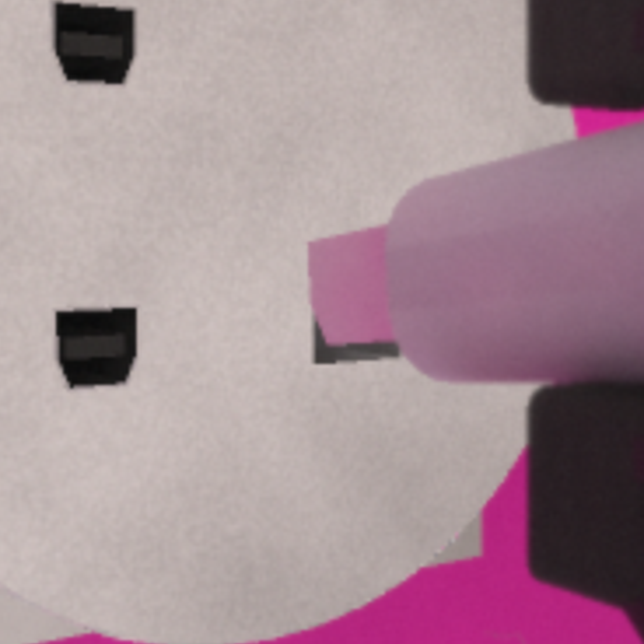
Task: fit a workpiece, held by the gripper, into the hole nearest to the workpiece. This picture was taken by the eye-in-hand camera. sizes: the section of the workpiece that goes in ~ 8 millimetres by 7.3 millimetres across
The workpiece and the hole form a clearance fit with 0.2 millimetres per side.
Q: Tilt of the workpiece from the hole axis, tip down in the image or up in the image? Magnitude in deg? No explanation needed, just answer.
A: down, 6 degrees

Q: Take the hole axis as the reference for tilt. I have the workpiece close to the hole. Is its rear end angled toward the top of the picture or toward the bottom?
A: Top

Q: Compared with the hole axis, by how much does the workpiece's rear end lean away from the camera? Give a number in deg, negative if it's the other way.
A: -3

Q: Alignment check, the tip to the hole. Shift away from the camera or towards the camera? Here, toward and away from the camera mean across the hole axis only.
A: towards

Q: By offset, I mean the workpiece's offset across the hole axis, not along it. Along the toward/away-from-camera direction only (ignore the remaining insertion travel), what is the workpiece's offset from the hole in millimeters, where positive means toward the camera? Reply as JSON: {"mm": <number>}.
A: {"mm": -2.1}
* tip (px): [357, 292]
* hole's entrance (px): [97, 347]
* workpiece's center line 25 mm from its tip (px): [590, 261]
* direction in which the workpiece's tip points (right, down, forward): [-0.51, 0.10, 0.86]
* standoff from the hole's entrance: 44.1 mm
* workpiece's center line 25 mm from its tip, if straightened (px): [602, 313]
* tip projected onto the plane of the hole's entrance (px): [131, 272]
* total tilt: 7 degrees
